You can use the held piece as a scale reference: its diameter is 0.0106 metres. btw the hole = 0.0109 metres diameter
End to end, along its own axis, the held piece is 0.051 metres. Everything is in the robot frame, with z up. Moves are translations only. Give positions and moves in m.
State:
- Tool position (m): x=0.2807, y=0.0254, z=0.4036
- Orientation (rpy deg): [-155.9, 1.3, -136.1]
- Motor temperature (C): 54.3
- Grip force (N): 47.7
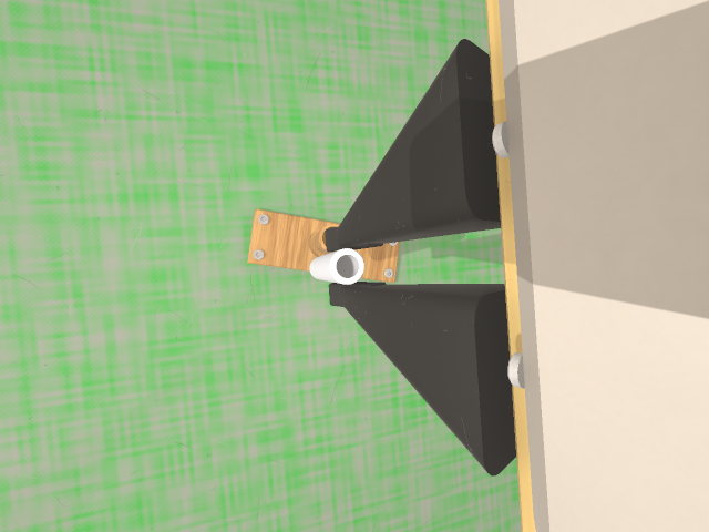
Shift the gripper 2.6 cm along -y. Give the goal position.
x=0.2807, y=-0.0006, z=0.4036
